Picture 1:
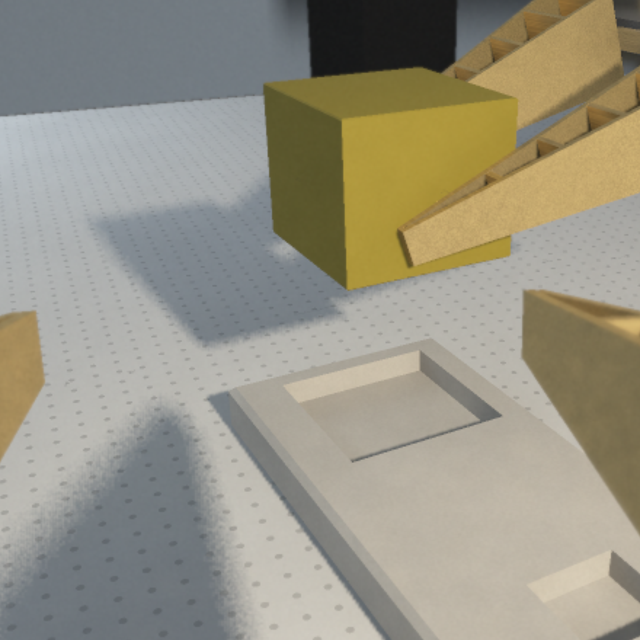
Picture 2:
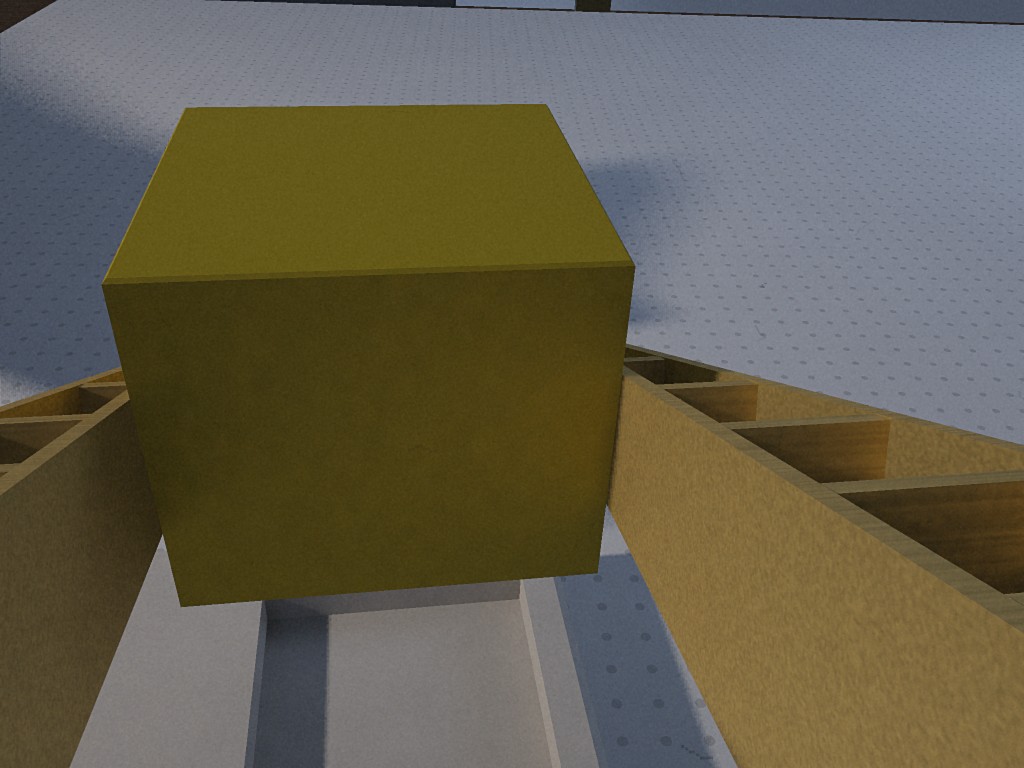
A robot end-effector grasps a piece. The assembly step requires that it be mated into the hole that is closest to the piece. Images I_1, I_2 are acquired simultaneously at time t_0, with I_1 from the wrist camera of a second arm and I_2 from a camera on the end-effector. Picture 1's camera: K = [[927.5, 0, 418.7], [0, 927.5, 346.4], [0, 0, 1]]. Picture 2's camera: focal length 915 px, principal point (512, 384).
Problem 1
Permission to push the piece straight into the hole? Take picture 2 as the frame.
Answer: Yes. It's lined up and straight, so push it straight in.
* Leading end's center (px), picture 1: (388, 244)
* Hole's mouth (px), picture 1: (389, 400)
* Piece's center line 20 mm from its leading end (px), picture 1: (387, 175)
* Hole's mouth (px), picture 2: (399, 688)
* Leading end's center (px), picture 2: (389, 461)
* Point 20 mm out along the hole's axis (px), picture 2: (395, 608)
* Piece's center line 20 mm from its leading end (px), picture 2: (382, 340)
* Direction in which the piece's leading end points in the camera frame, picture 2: [-0.03, 0.83, 0.56]
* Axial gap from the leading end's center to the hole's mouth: 0.050 m
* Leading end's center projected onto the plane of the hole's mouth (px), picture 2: (400, 689)
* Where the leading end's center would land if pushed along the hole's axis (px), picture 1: (390, 399)
